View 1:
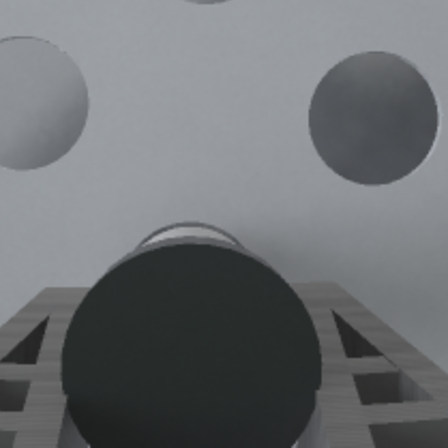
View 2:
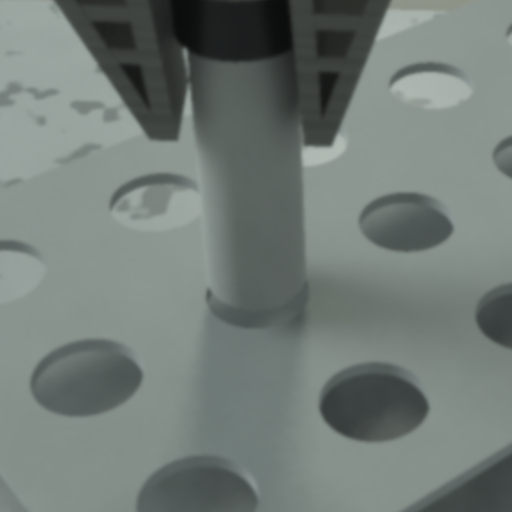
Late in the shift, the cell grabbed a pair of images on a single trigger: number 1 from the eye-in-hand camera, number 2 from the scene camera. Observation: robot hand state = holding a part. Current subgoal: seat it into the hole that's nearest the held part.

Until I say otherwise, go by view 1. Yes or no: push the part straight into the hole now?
Yes. It's lined up and straight, so push it straight in.
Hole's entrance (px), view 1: x=190, y=289
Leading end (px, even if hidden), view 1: x=190, y=291
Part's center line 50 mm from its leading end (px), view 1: x=191, y=367
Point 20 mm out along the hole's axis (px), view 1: x=190, y=311
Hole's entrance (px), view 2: x=258, y=293
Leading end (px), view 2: x=257, y=281
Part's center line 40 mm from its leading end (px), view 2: x=242, y=43
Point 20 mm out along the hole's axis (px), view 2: x=251, y=183
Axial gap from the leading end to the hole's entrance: 2.3 mm
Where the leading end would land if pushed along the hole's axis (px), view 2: x=258, y=293
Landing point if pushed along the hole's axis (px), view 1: x=190, y=289
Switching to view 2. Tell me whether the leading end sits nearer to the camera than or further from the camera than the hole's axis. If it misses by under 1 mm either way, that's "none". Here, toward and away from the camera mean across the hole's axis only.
none
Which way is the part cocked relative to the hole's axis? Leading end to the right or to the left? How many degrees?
0°
